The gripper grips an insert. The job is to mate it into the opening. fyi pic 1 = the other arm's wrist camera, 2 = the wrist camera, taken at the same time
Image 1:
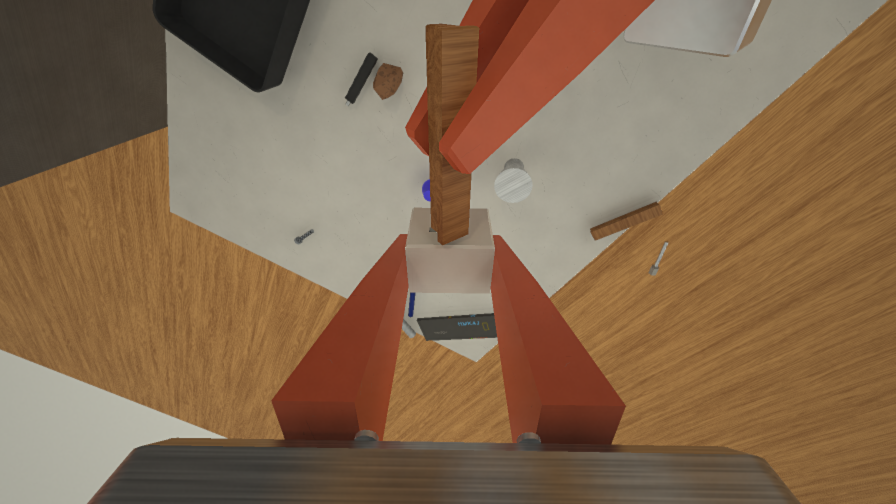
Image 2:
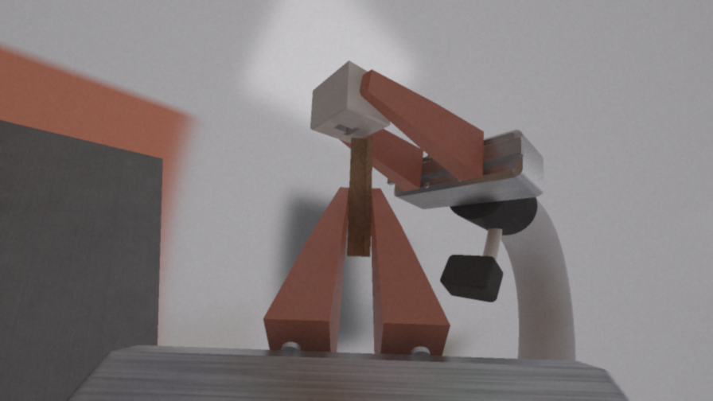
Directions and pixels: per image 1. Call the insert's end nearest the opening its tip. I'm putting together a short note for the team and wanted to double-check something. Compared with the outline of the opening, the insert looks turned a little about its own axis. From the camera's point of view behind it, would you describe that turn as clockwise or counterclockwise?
Counterclockwise
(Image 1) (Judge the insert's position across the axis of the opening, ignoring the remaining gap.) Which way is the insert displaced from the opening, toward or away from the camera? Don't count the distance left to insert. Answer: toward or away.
toward
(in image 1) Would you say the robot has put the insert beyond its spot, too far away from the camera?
No
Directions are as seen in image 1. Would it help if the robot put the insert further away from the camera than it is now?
Yes
